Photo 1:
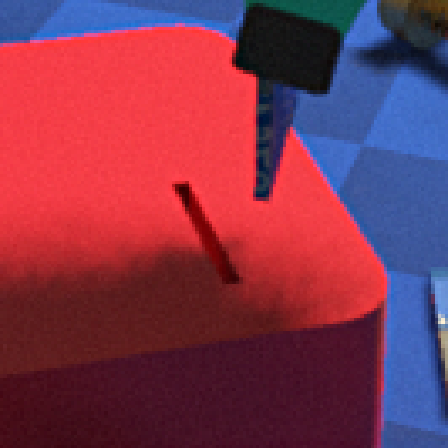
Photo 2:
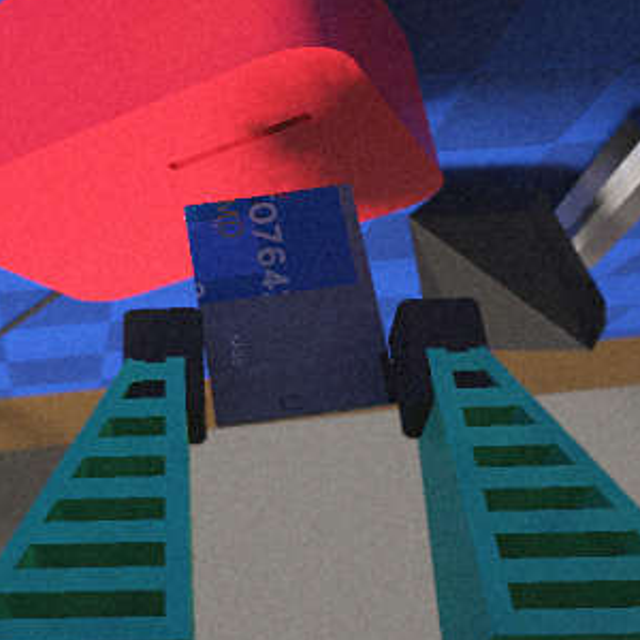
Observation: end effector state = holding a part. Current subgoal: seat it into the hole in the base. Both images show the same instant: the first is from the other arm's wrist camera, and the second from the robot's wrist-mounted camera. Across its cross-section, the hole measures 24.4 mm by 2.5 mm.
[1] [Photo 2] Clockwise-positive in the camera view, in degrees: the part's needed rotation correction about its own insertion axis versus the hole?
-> -27°
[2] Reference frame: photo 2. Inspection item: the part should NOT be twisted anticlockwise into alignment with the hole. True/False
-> False
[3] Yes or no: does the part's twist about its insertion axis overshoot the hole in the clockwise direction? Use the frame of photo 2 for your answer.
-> Yes
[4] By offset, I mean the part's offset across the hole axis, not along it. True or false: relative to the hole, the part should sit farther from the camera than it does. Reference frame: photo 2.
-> True
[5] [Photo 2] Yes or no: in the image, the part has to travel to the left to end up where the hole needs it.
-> Yes
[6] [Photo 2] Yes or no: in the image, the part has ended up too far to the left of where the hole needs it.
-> No
